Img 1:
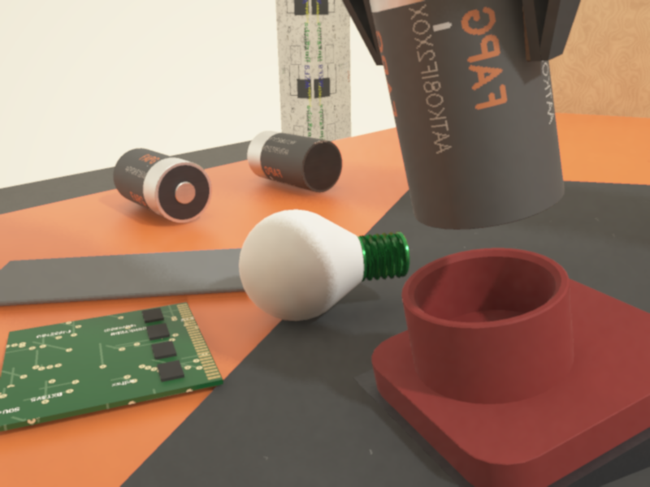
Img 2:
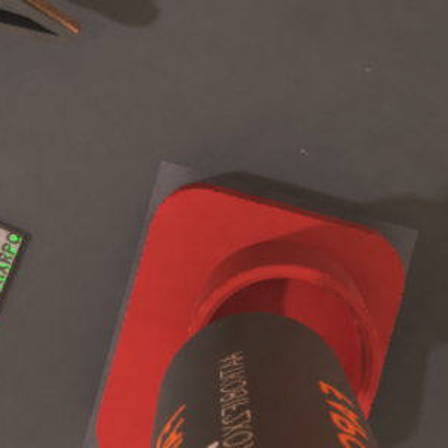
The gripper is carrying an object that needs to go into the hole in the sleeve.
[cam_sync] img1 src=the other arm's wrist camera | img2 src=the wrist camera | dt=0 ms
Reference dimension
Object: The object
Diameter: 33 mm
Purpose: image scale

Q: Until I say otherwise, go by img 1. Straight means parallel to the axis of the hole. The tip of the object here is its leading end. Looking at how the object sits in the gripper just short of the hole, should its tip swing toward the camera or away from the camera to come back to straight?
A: Its tip should swing 3° away from the camera.
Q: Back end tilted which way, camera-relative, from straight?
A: Away from the camera.
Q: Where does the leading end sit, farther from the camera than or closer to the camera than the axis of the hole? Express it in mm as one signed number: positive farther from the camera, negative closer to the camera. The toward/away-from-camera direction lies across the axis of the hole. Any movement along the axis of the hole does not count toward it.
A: -5.2
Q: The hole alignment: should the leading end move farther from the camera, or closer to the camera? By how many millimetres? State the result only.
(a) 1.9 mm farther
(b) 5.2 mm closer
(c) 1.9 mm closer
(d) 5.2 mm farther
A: d
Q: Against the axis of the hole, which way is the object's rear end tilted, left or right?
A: left
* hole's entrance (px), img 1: (482, 282)
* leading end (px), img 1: (487, 202)
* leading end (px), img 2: (254, 407)
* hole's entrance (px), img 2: (282, 363)
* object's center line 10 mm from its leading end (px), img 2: (258, 436)
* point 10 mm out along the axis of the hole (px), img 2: (284, 384)
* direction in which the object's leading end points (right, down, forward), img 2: [-0.09, -0.03, 1.00]
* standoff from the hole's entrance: 23.2 mm
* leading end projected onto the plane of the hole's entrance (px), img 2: (253, 354)
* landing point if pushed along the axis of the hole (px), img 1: (497, 291)
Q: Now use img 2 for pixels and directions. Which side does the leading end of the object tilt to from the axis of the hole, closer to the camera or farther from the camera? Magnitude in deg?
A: 0°
